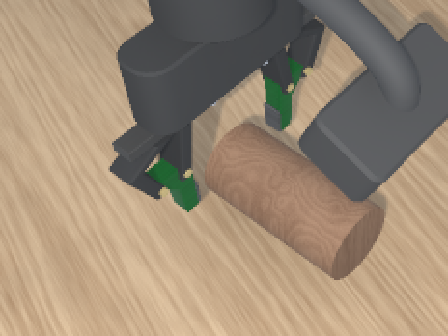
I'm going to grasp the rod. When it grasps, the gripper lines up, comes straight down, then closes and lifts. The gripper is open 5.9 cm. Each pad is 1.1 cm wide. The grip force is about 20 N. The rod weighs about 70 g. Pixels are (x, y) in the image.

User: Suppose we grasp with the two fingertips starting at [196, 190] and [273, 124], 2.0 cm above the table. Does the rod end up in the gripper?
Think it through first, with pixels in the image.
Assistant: Way in: clear.
The fingers overlap it by 2.2 cm from their tips.
Width at the pads: 4.1 cm
Once gripped, the pads press on it head-on.
Weight: about 70 g
Center of mass: [293, 198], 4.2 cm horizontally from the middle of where it's gripped
The pads can hold that.
Answer: Yes
